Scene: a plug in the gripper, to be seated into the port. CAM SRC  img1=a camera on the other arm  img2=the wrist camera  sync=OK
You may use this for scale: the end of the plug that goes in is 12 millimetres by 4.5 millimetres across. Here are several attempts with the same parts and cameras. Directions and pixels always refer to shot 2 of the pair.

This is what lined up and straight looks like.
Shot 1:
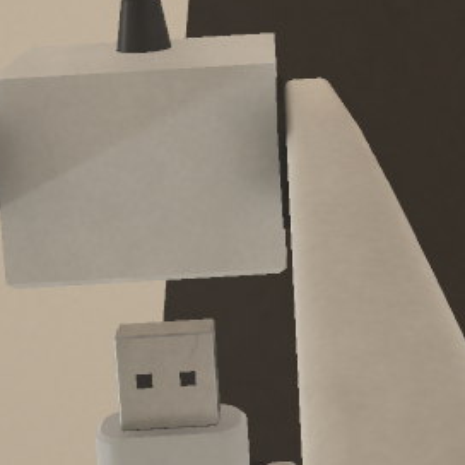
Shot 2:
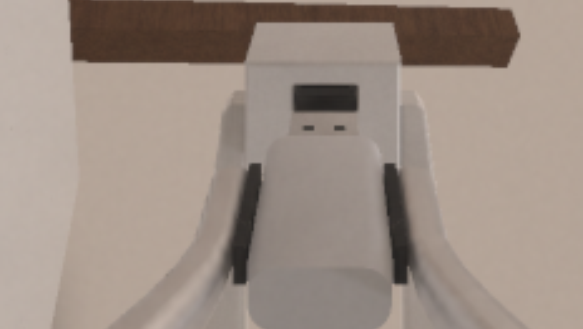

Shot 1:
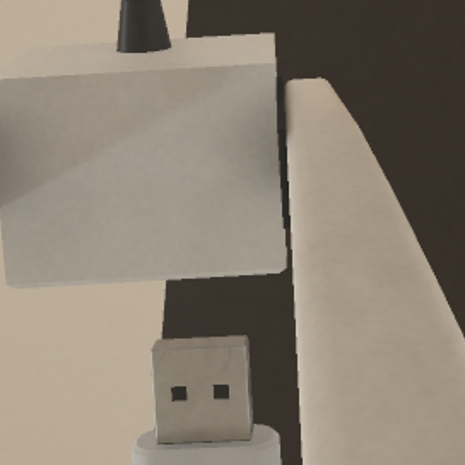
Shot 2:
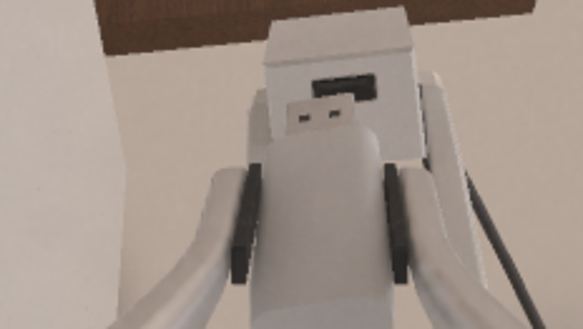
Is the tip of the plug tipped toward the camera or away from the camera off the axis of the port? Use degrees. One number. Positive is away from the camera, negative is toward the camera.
-7
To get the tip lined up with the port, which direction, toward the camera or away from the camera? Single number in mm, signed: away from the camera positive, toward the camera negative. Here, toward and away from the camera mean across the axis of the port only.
3.8
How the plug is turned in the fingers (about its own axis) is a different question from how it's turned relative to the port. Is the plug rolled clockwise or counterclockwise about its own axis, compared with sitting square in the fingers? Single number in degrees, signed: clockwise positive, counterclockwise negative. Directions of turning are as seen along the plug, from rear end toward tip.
-9
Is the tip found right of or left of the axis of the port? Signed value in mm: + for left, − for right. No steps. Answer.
4.2
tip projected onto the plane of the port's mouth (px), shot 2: x=322, y=71
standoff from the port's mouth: 15.1 mm

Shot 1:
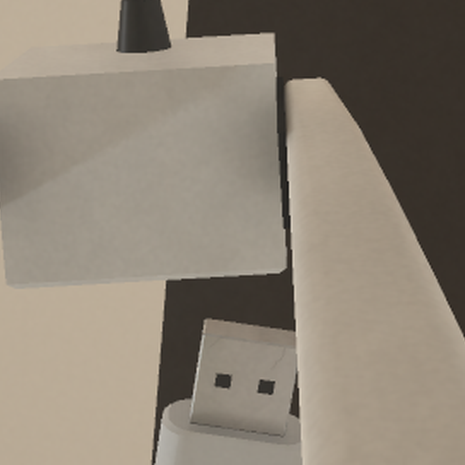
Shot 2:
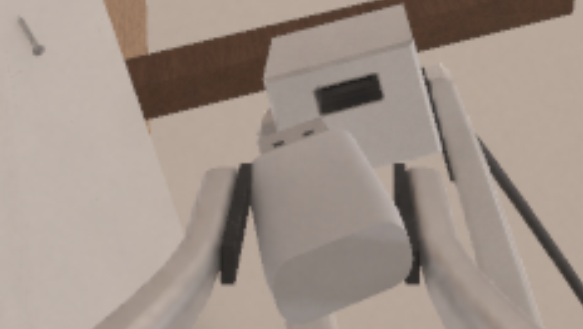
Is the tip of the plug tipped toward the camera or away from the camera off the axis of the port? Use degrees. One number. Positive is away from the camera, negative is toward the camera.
7
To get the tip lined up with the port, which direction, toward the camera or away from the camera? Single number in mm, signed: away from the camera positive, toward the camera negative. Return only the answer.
-3.1
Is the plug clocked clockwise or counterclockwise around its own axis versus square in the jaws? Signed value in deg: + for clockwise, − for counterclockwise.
-15
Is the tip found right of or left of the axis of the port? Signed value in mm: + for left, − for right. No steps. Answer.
10.2
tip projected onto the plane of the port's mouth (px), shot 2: x=295, y=108
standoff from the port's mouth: 12.6 mm

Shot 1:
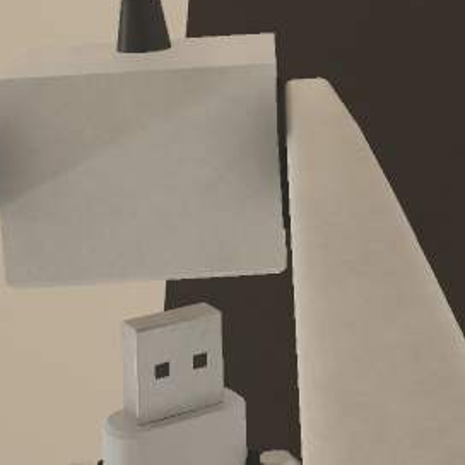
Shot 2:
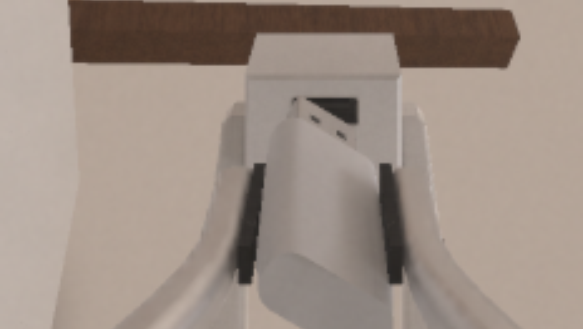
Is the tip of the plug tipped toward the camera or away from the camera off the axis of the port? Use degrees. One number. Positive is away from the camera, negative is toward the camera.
-2
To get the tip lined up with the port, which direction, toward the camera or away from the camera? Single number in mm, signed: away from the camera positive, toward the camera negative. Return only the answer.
2.9
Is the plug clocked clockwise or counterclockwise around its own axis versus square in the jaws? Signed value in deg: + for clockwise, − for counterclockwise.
32
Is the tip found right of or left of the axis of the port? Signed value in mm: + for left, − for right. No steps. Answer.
0.7
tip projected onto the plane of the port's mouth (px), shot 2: x=321, y=95
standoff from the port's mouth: 11.0 mm

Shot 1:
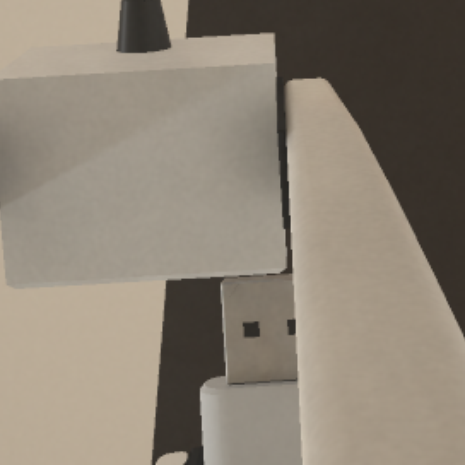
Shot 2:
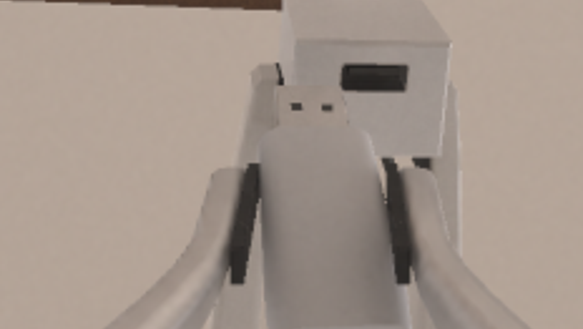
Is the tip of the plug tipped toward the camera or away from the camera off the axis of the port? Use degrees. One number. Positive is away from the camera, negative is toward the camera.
-11
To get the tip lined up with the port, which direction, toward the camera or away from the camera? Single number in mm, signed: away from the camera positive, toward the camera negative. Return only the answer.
4.8
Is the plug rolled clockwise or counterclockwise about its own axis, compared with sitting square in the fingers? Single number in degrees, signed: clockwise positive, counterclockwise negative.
7
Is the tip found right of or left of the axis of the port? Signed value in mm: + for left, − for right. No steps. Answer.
12.5
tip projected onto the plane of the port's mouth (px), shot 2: x=303, y=80
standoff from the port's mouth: 5.5 mm

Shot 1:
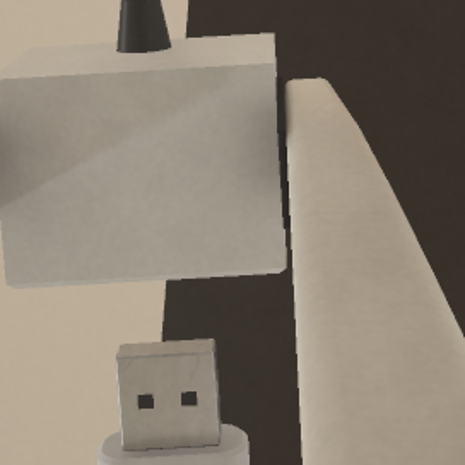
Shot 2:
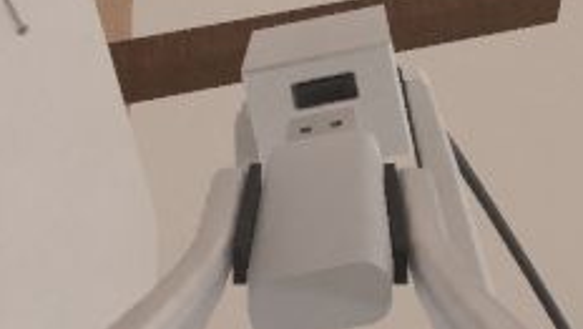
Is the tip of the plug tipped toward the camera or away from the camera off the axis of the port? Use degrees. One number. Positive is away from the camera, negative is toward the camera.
0
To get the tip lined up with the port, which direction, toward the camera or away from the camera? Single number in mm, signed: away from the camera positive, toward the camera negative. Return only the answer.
-0.1
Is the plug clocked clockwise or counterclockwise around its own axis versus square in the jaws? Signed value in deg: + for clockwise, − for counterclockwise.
-12
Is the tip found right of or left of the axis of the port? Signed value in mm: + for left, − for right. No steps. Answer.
0.0
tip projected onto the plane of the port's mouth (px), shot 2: x=324, y=91
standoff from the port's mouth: 13.8 mm
